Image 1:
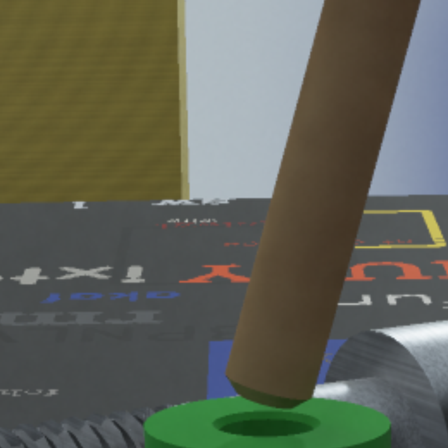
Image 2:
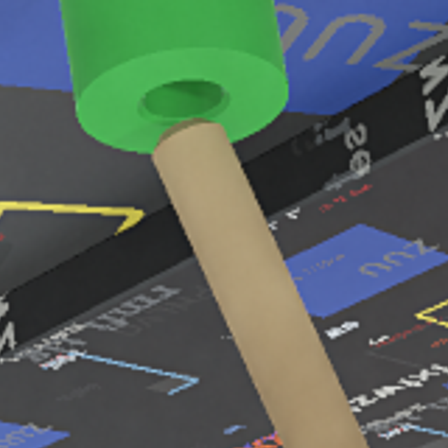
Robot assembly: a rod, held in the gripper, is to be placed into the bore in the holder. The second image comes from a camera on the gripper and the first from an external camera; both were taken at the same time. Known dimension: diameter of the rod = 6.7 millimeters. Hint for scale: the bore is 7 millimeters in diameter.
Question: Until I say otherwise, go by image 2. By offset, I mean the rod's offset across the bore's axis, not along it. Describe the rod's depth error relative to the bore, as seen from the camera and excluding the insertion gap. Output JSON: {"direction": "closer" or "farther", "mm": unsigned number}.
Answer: {"direction": "farther", "mm": 1}
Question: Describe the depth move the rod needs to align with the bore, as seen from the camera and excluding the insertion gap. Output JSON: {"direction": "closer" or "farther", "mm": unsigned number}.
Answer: {"direction": "closer", "mm": 1}
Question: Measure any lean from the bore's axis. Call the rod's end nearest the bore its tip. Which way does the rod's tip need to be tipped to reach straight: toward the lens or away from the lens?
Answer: Away from the lens, by 5.7°.
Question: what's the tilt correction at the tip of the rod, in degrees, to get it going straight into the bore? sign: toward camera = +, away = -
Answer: -5.7°
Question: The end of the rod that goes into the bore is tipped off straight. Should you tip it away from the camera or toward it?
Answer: away
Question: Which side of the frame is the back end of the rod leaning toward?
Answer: Right
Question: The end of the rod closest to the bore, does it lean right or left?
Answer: It leans left.
